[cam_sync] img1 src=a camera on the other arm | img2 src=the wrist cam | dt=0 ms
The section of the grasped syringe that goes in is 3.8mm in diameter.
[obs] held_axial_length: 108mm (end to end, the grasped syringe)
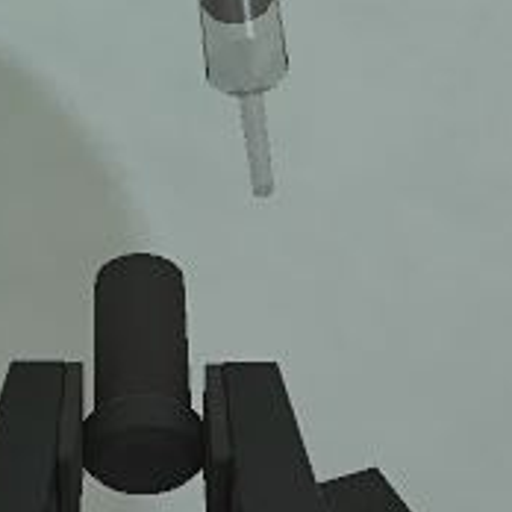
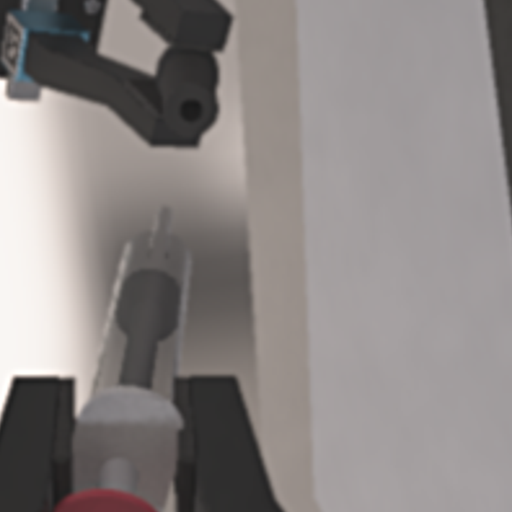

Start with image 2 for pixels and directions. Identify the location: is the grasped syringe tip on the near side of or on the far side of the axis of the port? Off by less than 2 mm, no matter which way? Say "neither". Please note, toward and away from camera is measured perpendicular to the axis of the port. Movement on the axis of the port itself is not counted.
Far side
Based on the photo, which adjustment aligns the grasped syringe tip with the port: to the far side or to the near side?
Near side
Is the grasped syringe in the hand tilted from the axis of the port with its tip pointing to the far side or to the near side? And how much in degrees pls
3 degrees to the far side
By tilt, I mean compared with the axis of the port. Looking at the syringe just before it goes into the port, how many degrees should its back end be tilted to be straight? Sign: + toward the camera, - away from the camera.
-3°
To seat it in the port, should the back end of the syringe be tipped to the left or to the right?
right
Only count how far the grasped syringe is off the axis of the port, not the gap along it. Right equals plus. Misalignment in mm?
-7 mm
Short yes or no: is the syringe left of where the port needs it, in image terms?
Yes
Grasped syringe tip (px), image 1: (263, 190)
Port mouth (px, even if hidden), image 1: (139, 279)
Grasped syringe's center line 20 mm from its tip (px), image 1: (249, 88)
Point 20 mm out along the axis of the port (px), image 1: (136, 174)
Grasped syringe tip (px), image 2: (165, 212)
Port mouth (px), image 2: (191, 110)
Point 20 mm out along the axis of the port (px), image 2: (194, 144)
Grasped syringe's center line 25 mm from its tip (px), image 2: (156, 262)
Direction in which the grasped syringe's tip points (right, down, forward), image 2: [0.10, -0.46, 0.88]
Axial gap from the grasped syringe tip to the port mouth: 15 mm
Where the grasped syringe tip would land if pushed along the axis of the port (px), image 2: (164, 185)
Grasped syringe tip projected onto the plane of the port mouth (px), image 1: (273, 270)
